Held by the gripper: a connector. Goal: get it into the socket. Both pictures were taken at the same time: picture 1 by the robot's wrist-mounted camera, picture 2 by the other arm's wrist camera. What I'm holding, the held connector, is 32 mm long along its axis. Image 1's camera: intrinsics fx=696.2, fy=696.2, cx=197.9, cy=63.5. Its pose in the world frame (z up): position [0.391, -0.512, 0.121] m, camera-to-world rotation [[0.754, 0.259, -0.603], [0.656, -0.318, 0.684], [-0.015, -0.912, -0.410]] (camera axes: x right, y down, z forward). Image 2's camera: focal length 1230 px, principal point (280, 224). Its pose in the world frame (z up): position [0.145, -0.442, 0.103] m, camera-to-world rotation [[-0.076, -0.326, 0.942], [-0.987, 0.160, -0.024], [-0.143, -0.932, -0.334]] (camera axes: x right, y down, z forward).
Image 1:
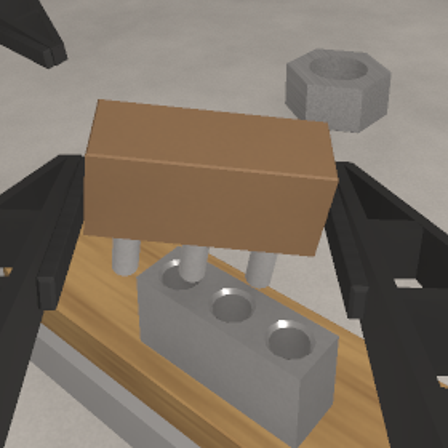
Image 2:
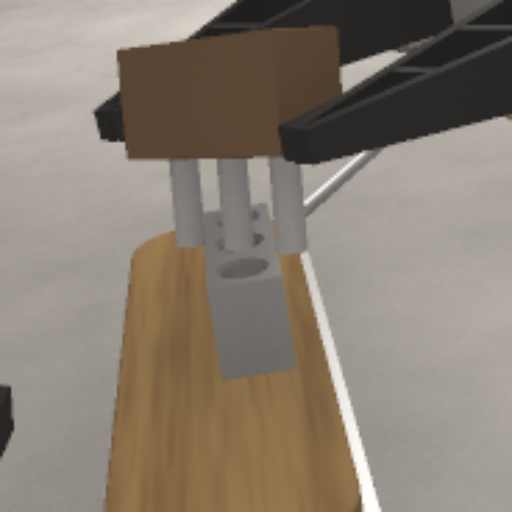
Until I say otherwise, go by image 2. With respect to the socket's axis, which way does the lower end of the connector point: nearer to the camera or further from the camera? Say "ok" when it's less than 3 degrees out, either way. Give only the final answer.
nearer

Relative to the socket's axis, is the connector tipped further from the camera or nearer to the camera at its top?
further

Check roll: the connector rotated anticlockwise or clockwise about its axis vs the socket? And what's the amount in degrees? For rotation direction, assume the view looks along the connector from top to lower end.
anticlockwise, 40 degrees

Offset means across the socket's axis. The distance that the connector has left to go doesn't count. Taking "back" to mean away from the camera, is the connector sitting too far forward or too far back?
too far forward

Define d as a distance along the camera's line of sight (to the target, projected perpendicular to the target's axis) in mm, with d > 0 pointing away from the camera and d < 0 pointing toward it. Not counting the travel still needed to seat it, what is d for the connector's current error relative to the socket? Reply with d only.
-9.2

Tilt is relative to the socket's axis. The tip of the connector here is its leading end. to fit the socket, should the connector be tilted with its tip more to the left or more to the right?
right

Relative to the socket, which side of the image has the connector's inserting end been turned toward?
Left
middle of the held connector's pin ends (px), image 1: (191, 271)
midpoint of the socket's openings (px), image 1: (231, 304)
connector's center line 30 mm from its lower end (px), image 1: (211, 148)
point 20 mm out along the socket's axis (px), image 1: (232, 209)
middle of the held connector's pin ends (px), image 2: (239, 248)
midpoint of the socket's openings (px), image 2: (239, 241)
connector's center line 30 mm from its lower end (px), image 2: (222, 54)
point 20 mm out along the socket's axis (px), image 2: (219, 124)
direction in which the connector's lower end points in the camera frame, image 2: [0.08, 0.99, 0.11]
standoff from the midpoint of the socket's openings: 2.2 mm
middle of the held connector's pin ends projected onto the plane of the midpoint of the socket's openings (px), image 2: (241, 261)
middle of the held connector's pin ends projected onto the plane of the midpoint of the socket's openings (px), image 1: (192, 280)

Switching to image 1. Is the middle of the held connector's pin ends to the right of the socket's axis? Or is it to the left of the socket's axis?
left
